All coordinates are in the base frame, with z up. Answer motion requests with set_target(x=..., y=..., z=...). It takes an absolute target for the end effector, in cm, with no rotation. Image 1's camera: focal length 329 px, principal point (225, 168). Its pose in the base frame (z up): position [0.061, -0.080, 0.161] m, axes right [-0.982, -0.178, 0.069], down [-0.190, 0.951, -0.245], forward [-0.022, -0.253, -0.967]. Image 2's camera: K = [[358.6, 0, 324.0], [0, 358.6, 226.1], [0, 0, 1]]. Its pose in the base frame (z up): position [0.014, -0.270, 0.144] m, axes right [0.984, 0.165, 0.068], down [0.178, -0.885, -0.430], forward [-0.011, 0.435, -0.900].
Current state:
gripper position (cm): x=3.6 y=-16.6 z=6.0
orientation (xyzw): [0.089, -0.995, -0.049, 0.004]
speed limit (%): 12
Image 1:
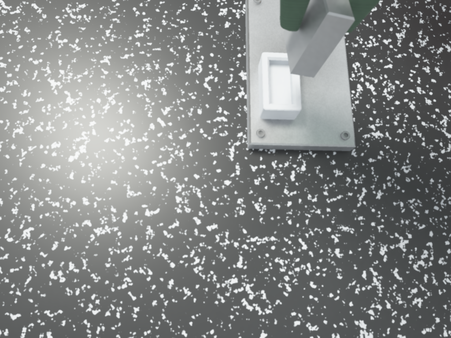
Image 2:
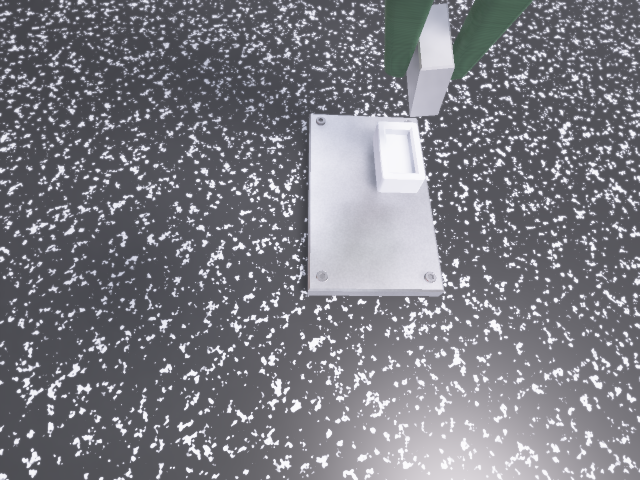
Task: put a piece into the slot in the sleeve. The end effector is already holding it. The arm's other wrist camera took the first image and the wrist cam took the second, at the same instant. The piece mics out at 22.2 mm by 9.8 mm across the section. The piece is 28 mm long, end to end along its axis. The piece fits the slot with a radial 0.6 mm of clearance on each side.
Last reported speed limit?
12%

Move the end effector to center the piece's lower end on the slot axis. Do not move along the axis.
set_target(x=3.6, y=-17.1, z=6.0)
